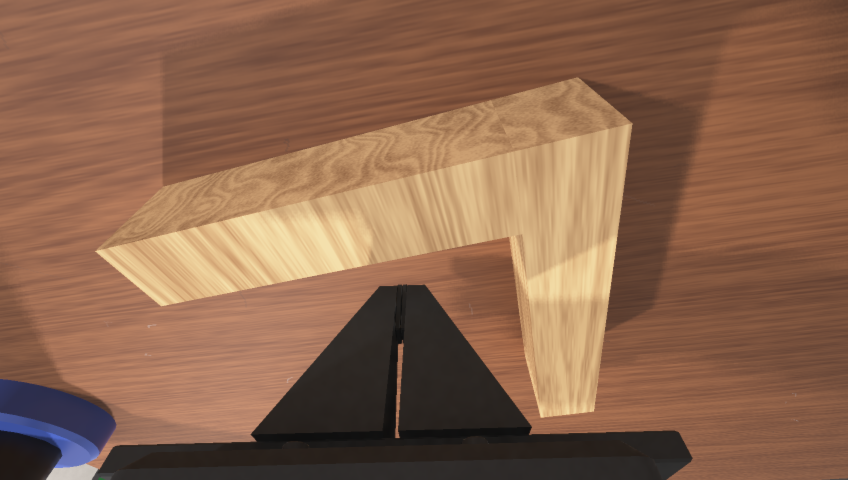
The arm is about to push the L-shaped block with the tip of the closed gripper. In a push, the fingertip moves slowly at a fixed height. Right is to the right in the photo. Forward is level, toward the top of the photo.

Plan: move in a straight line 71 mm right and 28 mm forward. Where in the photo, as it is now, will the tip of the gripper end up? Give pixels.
[639, 227]

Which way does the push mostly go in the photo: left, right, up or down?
right

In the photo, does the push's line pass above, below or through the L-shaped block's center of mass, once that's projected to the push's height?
Through it

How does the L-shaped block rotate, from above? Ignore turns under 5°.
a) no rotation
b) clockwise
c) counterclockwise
a

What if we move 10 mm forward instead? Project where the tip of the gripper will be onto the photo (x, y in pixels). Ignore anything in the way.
[402, 272]
